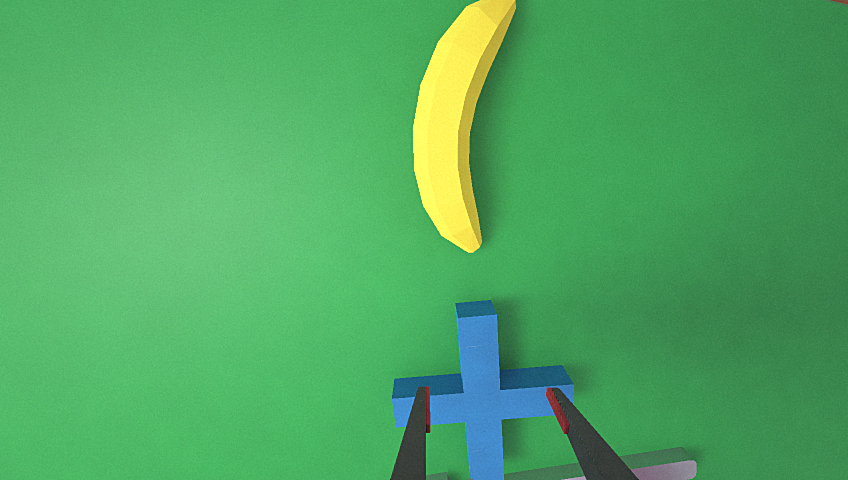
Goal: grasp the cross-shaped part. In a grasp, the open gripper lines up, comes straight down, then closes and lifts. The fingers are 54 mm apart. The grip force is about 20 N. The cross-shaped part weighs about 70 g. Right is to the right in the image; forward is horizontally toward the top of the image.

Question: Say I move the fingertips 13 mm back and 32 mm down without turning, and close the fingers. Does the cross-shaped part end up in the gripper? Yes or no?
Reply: No

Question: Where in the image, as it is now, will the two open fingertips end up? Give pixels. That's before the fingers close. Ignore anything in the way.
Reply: [429, 369] and [524, 369]

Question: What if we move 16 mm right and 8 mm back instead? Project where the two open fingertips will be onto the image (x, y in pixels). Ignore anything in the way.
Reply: [463, 404] and [578, 404]
